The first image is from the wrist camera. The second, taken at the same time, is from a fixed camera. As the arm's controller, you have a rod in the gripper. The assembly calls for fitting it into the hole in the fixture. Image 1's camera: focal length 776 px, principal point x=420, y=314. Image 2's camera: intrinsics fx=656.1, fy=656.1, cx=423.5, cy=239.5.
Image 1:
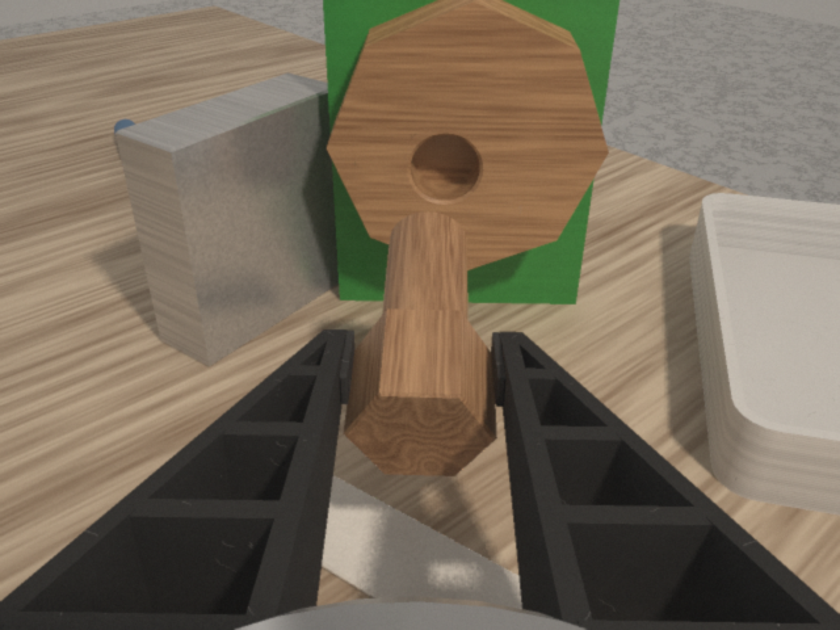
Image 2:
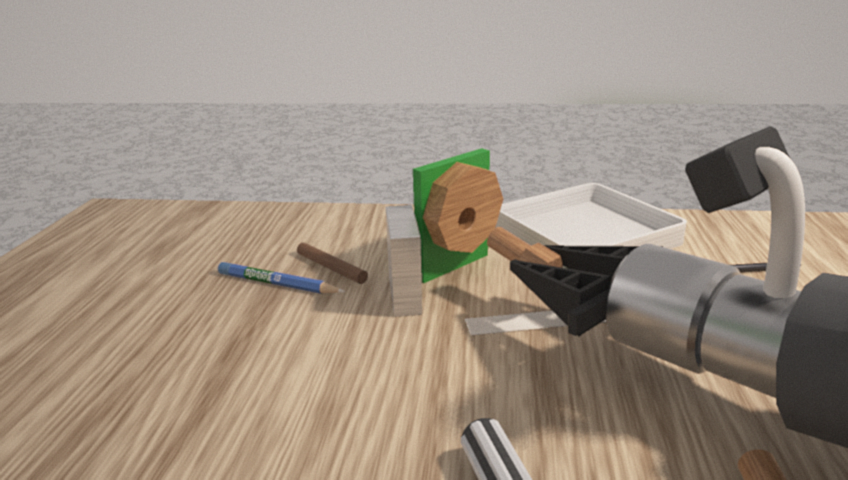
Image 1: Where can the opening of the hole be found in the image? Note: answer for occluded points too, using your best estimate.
x=445, y=169
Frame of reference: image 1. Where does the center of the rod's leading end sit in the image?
x=428, y=242
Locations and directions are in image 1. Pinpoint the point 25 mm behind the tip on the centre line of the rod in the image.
x=424, y=327
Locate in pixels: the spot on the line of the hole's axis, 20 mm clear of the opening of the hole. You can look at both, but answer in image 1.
x=446, y=206
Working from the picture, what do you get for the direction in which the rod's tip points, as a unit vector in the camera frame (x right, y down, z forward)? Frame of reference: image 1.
[0.03, -0.69, 0.72]
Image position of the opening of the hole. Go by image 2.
x=467, y=219
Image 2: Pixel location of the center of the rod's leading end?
x=495, y=237
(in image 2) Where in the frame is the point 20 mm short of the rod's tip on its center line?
x=516, y=250
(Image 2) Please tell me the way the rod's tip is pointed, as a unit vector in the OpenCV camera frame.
[-0.64, -0.46, 0.62]
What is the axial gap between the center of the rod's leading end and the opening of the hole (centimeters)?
3.15
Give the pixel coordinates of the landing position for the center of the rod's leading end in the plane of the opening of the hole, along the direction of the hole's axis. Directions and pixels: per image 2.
x=463, y=224
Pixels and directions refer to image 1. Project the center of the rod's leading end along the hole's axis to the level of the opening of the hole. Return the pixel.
x=429, y=180
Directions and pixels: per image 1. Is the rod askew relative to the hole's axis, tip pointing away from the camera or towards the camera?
Towards
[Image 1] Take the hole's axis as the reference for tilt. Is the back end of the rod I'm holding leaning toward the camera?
No.
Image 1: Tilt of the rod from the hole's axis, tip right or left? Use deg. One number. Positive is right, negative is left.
1
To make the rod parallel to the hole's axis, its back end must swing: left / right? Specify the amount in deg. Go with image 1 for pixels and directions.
1° right
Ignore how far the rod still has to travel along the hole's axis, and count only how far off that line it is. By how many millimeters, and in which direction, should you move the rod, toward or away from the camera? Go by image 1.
2.8 mm toward the camera
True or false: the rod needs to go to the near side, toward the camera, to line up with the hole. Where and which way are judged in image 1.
True
